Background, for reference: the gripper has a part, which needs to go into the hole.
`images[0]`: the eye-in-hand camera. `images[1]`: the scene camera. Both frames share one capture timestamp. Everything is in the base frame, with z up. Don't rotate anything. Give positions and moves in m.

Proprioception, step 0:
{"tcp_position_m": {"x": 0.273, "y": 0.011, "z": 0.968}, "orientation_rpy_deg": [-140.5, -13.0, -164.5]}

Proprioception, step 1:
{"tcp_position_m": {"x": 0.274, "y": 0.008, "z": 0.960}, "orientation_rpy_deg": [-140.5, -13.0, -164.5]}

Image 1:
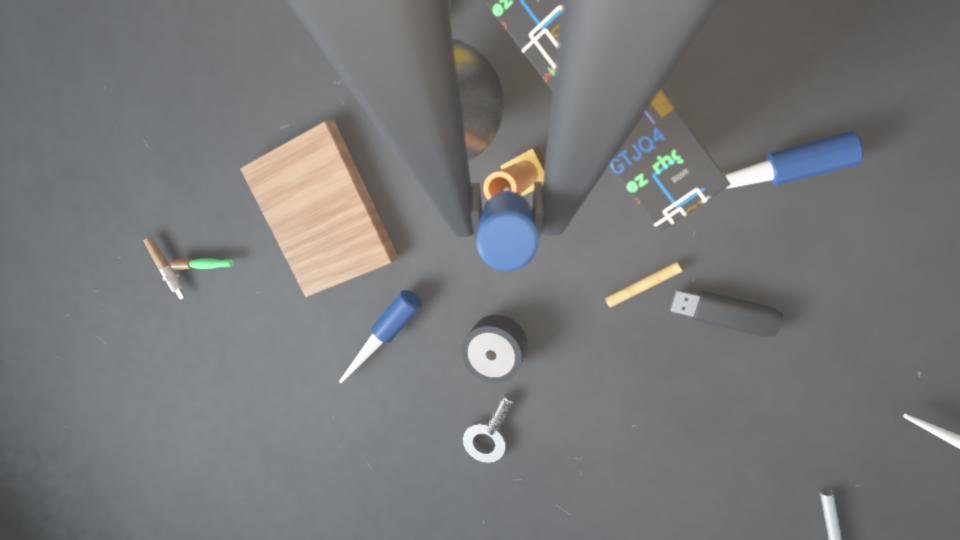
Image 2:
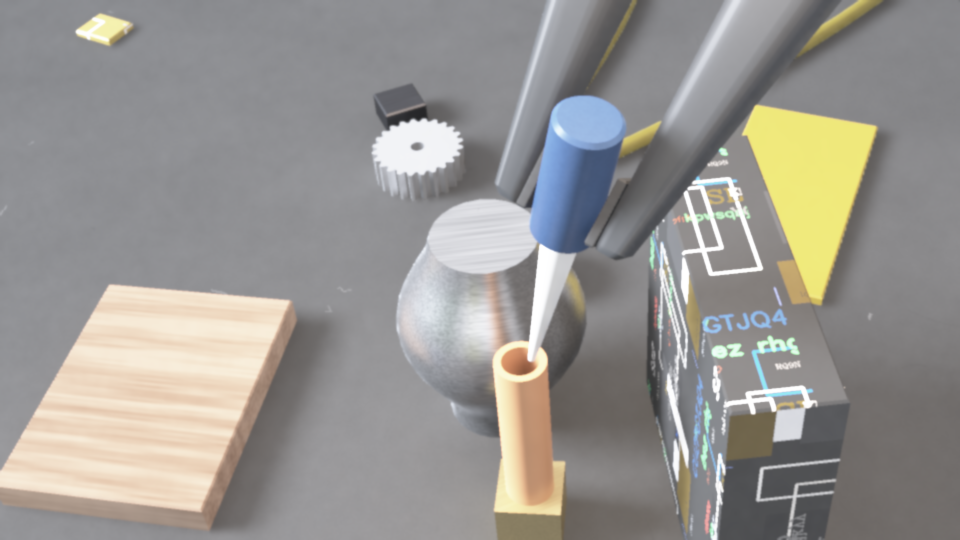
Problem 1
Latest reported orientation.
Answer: [-140.5, -13.0, -164.5]
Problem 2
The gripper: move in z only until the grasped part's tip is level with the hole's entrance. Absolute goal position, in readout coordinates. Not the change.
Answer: {"x": 0.274, "y": 0.008, "z": 0.957}
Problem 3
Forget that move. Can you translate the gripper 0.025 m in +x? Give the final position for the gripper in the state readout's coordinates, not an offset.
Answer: {"x": 0.299, "y": 0.008, "z": 0.960}
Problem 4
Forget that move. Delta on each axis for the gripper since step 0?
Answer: {"x": 0.001, "y": -0.003, "z": -0.008}
